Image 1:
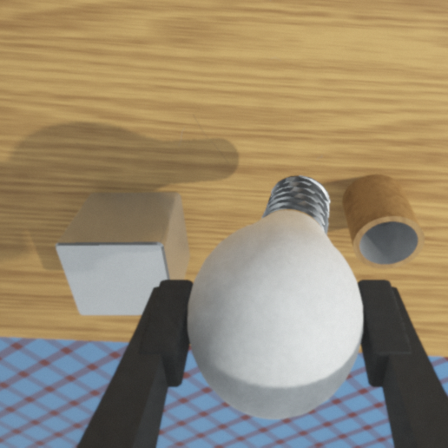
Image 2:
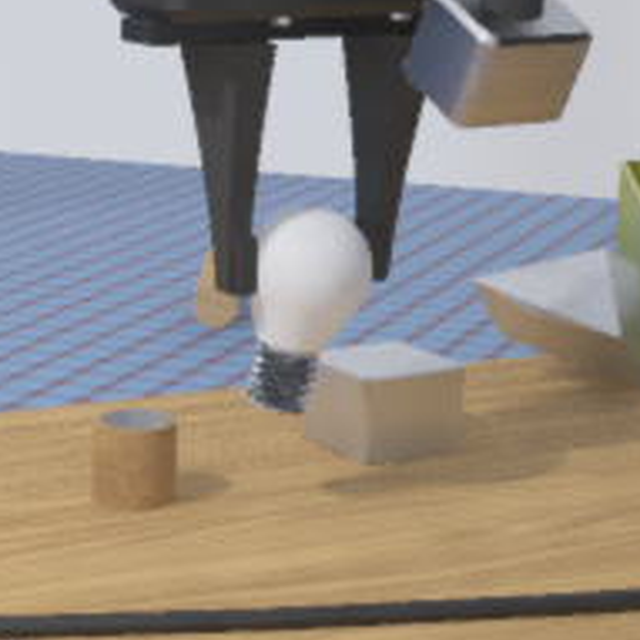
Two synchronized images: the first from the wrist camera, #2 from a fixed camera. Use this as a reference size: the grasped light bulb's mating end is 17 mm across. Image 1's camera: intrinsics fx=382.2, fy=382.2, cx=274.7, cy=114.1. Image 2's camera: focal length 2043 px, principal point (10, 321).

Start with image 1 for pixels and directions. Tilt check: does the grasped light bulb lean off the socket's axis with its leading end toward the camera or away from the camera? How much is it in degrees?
7 degrees away
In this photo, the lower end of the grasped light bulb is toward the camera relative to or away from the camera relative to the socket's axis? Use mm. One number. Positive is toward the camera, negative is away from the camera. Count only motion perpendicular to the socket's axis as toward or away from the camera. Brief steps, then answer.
Image 1: leading end at (300, 199), socket at (388, 243)
Image 2: leading end at (274, 406), socket at (134, 418)
Let g be the gap along the axis, d the offset away from image 1's camera, and s the offset to the right in image 1
s ≈ -22.4 mm
In image 1 it looks -17.2 mm out along the axis: 0.74 g + 0.67 d + 0.08 s = -17.2
In image 2 it looks 36.2 mm across the axis (right is positive): -0.68 d - 0.73 s = 36.2
Solving: g = 5.6 mm, d = -29.2 mm
Answer: 29.2
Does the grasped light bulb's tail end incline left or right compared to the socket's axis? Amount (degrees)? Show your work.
Leading end at (300, 199)
50 mm back along its center line: (259, 376)
If it were straight, that would be at (318, 397)
The difference has a component of 49.2 px left
At about 6.05 px/mm, that's 49.2 / 6.05 = 8.1 mm
Its tail end leans asin(8.1 / 50) = 9° that way, so its leading end points right
Answer: 9 degrees left
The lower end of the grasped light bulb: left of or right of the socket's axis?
left
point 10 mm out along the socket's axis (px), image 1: (397, 269)
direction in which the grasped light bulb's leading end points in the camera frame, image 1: [0.19, -0.37, 0.91]
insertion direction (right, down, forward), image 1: [0.00, -0.45, 0.89]
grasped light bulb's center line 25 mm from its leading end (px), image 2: (296, 314)
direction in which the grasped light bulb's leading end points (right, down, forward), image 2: [-0.20, 0.96, 0.22]
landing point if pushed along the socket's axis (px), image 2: (273, 426)
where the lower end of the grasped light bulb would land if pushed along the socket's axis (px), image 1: (299, 187)
